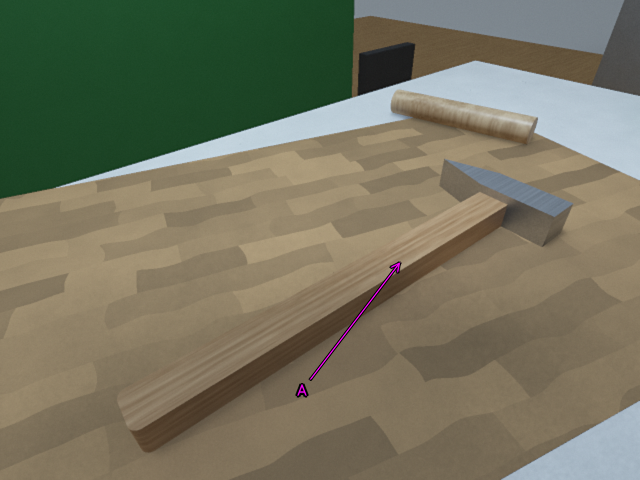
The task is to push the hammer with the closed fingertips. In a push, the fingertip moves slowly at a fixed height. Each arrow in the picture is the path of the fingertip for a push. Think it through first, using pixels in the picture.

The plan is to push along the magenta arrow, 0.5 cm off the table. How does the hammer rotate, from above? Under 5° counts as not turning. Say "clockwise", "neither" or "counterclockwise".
Center of mass: (487, 212)
Path: (310, 379) to (399, 263)
Looking along the push, its line passes 2.8 cm left of the center of mass.
Pushing on the left turns it clockwise.
Answer: clockwise
